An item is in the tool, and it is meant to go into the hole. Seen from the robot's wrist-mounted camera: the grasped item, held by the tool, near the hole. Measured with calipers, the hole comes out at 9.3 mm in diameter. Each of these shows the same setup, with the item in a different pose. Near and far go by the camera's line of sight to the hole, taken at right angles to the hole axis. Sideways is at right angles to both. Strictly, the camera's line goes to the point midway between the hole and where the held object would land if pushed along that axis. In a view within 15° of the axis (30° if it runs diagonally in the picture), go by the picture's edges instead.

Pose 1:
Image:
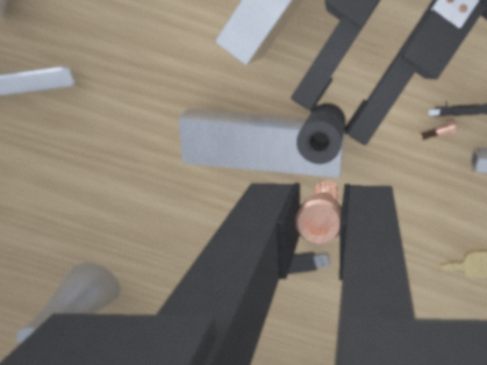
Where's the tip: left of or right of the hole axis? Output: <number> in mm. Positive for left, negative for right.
-8.4
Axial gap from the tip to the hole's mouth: 44.4 mm

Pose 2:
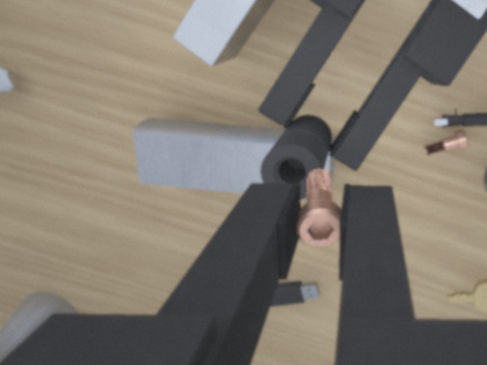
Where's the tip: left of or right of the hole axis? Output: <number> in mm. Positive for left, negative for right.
-9.2
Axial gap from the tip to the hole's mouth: 2.9 mm
